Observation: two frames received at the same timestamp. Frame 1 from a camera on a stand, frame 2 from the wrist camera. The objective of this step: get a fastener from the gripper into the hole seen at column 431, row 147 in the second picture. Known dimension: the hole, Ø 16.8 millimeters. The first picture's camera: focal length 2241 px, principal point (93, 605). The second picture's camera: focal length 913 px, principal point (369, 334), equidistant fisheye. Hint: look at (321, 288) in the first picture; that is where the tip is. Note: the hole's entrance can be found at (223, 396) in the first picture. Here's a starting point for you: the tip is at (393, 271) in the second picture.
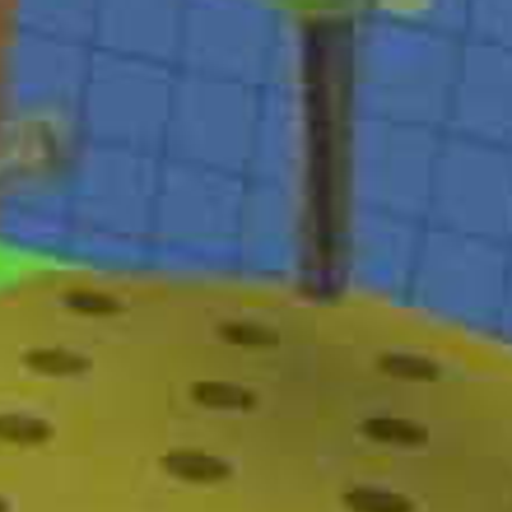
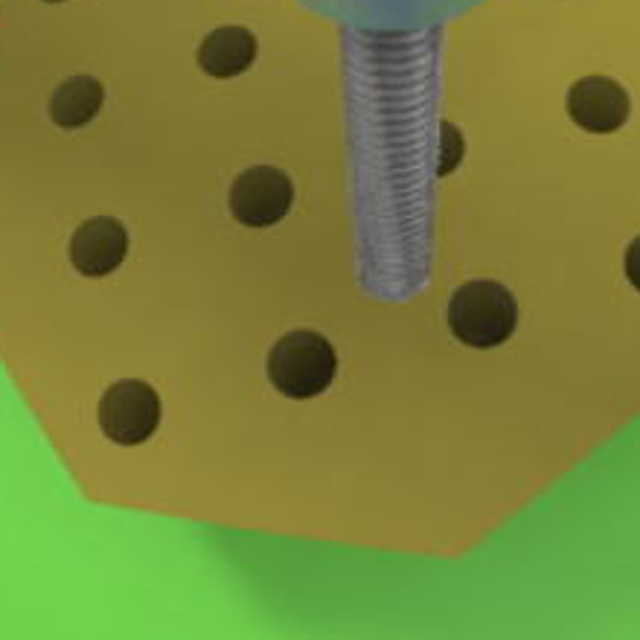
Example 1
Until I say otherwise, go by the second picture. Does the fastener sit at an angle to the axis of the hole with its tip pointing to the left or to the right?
left
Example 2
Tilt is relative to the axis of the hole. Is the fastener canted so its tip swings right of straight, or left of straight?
Left
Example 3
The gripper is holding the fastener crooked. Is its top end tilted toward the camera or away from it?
away
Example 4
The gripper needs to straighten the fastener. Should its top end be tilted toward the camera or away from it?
toward
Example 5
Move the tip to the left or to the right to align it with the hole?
right
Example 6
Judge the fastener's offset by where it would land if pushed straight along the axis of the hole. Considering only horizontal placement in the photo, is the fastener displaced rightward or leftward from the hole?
It's displaced leftward.
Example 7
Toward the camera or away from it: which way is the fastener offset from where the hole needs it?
Toward
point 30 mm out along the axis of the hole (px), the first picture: (242, 285)
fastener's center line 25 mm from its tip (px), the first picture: (321, 205)
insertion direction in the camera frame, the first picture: [-0.13, 0.86, 0.49]
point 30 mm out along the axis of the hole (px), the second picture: (425, 91)
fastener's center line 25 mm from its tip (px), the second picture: (393, 202)
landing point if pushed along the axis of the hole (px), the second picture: (400, 296)
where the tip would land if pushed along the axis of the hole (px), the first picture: (307, 360)
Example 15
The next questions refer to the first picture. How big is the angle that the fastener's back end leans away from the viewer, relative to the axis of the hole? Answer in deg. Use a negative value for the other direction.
-13
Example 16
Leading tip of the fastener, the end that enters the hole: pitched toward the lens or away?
Away
